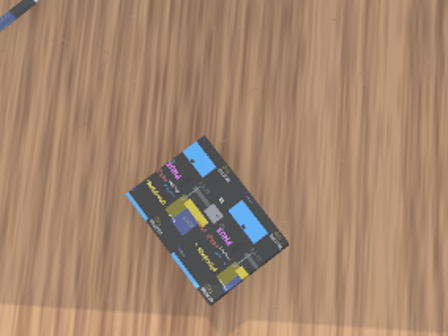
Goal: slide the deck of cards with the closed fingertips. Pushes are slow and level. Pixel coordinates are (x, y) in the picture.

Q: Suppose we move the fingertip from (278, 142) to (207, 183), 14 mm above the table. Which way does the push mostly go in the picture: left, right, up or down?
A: left

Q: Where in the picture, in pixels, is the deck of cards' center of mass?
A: (208, 220)

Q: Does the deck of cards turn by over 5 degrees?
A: Yes.
